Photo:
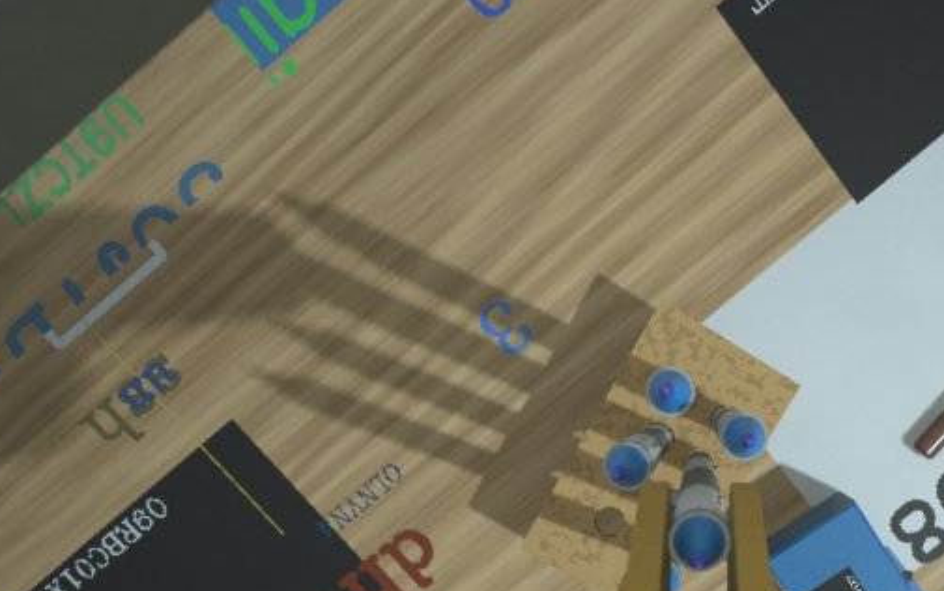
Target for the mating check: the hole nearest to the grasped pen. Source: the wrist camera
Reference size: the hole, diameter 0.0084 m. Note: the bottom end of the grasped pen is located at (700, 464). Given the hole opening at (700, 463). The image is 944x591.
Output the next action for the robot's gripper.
It's lined up and straight, so guide it straight in.
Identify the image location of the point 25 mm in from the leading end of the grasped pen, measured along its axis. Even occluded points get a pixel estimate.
(699, 472)
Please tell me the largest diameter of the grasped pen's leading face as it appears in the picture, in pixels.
21
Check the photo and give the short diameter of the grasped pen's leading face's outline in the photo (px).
20
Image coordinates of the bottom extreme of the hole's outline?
(701, 478)
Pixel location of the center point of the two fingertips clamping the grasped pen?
(699, 527)
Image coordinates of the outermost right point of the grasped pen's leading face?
(710, 464)
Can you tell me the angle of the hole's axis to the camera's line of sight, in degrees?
4
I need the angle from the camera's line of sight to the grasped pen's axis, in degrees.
4
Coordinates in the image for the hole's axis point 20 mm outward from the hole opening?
(700, 469)
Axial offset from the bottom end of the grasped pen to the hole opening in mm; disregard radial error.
Unclear from nearly end-on: roughly 0 to 6 mm. A side view would help.
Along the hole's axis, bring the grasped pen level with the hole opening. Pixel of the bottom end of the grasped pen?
(700, 463)
